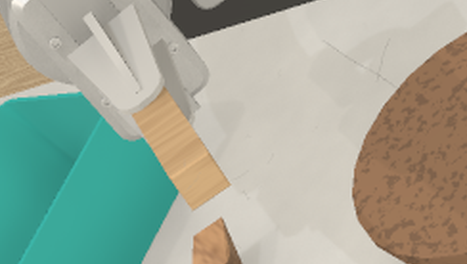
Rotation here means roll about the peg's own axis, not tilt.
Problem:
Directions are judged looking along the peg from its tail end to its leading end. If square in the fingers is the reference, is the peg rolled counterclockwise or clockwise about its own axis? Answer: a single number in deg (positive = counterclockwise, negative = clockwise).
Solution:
6
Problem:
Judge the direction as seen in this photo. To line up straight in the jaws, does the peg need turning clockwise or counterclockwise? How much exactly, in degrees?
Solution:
6 degrees counterclockwise
